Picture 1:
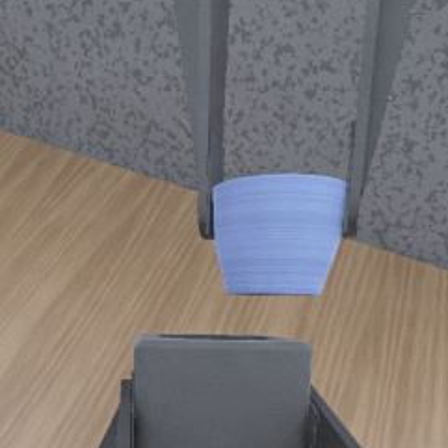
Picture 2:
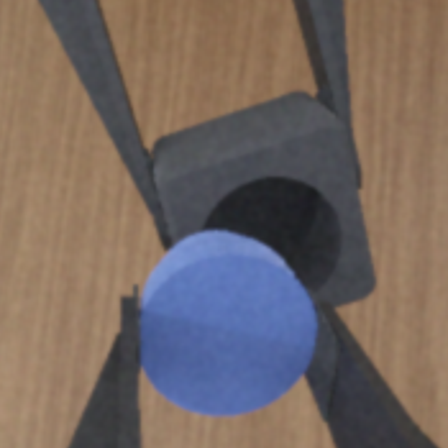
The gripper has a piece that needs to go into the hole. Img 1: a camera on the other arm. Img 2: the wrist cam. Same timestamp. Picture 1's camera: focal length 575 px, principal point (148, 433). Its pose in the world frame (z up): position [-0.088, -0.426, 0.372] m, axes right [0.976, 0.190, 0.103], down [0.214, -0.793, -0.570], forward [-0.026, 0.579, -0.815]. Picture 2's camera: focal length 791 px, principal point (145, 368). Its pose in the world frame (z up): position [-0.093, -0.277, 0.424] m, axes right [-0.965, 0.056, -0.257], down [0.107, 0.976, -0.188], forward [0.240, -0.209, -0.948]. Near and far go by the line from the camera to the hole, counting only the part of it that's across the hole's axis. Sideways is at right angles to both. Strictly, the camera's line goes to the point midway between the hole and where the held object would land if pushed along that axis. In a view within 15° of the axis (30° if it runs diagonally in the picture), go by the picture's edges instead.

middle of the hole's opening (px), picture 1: (215, 337)
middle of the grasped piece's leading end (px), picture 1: (272, 294)
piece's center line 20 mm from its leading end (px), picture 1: (278, 199)
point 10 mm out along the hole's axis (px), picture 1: (217, 291)
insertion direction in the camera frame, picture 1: [-0.02, 0.98, 0.21]
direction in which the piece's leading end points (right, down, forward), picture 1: [-0.02, 0.98, 0.21]
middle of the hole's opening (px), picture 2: (270, 247)
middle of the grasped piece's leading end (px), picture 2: (212, 284)
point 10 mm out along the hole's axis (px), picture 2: (279, 267)
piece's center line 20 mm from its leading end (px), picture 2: (225, 333)
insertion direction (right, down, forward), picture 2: [-0.03, -0.49, 0.87]
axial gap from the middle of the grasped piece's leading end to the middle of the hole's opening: 9.6 mm
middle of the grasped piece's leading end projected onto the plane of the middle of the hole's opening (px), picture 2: (207, 264)
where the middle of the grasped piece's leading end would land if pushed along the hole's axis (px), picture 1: (270, 337)
